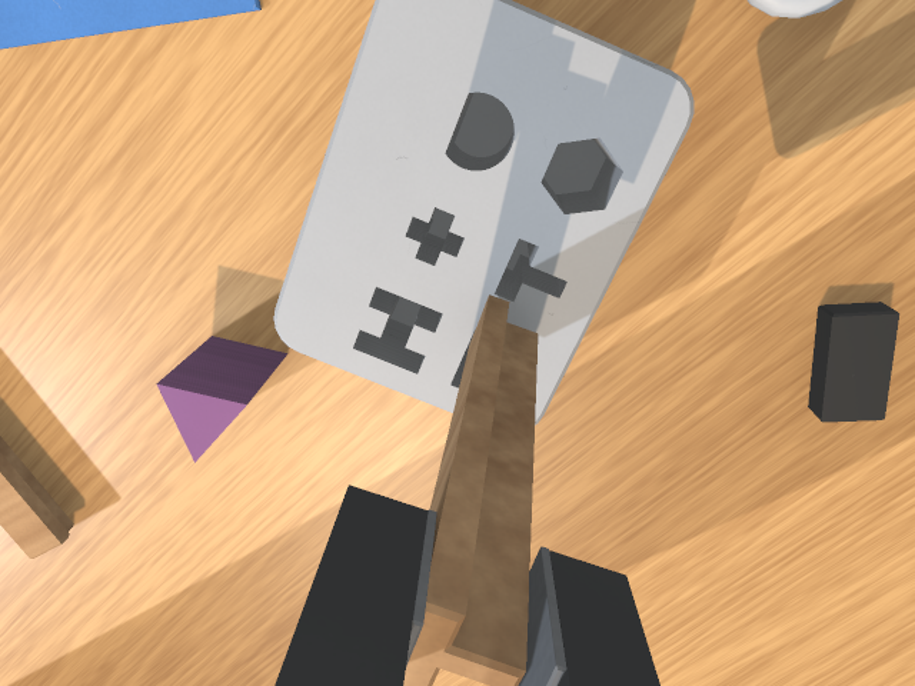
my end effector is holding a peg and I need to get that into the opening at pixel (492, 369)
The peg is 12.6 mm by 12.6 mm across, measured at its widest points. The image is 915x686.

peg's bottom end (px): [507, 329]
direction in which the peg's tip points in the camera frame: [0.12, -0.41, 0.90]
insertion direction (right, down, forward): [0.07, -0.34, 0.94]
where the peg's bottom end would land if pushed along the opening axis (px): [507, 326]
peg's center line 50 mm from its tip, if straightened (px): [507, 445]
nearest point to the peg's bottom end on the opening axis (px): [492, 372]
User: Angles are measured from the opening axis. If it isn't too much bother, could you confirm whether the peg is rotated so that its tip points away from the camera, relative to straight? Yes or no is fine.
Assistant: No
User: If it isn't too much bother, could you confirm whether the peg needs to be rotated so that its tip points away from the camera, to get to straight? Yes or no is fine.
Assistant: Yes
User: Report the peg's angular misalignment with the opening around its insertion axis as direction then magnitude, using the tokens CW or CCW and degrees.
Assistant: CCW 3
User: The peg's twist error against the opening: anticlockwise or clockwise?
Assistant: The twist error is anticlockwise.
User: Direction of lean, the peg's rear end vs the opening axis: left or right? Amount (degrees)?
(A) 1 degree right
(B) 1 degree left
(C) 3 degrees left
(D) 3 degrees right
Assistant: C
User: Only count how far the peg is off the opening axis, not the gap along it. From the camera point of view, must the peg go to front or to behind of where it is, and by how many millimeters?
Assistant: To behind, 10.0 mm
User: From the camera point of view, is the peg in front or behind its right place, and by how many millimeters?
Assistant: In front, 10.0 mm
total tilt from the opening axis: 5 degrees
